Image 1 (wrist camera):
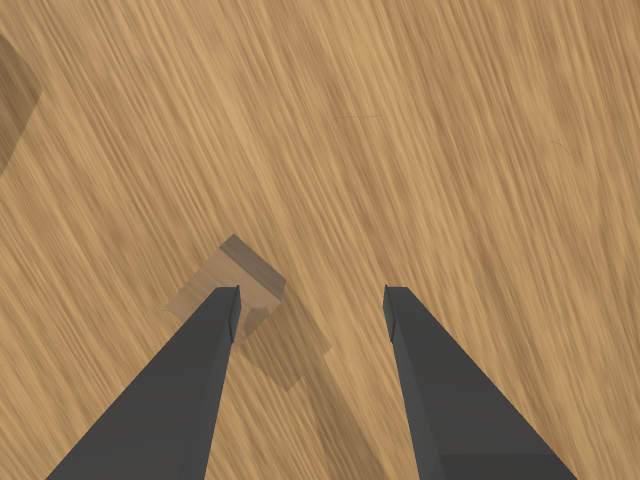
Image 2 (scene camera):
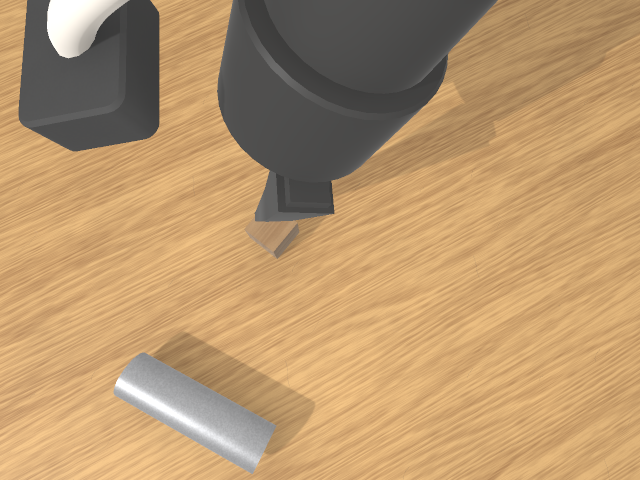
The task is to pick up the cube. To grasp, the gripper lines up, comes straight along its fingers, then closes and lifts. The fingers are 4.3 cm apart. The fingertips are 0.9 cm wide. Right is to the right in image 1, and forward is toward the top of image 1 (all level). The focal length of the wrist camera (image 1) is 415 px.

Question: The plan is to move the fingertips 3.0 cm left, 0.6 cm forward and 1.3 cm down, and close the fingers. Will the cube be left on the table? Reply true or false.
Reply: true

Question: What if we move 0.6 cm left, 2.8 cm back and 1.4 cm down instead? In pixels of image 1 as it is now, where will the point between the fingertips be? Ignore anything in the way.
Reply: (295, 360)

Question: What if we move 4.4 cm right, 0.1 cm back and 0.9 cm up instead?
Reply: (468, 308)

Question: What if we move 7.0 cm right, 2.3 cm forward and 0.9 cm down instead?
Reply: (534, 214)
